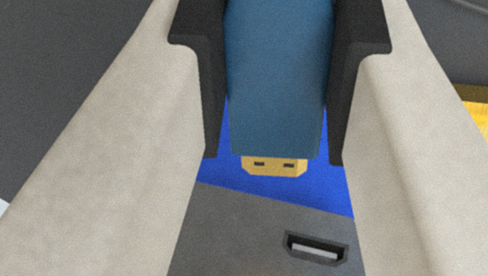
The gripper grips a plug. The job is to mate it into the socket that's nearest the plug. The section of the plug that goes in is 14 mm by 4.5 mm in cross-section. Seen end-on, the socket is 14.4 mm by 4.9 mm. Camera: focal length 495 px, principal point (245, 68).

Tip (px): (274, 167)
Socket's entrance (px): (314, 249)
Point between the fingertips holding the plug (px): (279, 26)
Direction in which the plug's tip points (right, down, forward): [0.02, 0.73, 0.69]
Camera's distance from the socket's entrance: 13.3 cm
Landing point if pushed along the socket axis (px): (270, 236)
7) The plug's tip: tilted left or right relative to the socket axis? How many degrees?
1° right
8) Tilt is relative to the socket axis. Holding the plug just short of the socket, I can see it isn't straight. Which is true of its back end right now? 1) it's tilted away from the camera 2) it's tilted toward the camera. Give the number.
2
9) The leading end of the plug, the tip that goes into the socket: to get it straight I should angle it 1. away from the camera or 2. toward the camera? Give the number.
2
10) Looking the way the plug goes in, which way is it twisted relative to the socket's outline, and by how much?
Counterclockwise, 11°
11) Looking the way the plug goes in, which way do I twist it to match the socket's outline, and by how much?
Clockwise, 11°
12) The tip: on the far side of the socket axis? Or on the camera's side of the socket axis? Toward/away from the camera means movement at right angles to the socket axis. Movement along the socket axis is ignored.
Far side
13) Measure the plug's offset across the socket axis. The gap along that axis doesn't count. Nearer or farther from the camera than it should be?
farther
